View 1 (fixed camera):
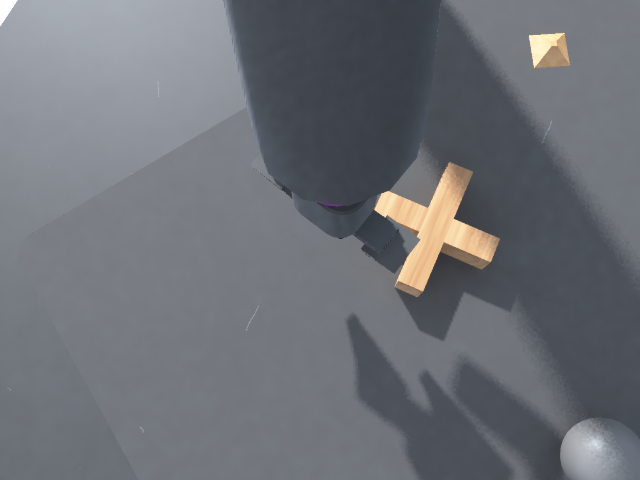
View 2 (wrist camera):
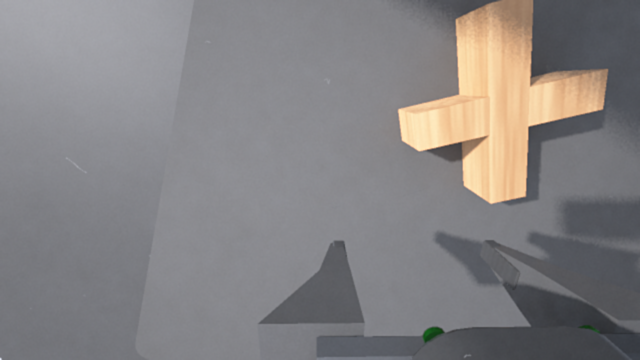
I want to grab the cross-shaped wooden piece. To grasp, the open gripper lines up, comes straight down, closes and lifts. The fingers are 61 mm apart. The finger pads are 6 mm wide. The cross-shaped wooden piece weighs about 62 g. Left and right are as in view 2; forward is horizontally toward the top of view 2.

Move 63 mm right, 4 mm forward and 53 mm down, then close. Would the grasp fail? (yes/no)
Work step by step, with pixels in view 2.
Open fingertips: (435, 192) and (531, 193)
Their height above the table: 16 mm
Way in: clear.
The fingers overlap it by 13 mm from their tips.
Width at the pads: 19 mm
Once gripped, the pads press on it about 5° from head-on.
Weight: about 62 g
Center of mass: (491, 109), 51 mm horizontally from the middle of where it's gripped
The pads can hold that.
Answer: no

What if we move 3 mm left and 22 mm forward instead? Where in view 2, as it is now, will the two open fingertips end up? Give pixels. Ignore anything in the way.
(338, 202) and (484, 202)

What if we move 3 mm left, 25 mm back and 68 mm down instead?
(329, 222) and (413, 222)

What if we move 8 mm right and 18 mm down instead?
(356, 227) and (475, 227)

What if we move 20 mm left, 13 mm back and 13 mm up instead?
(297, 294) and (445, 293)
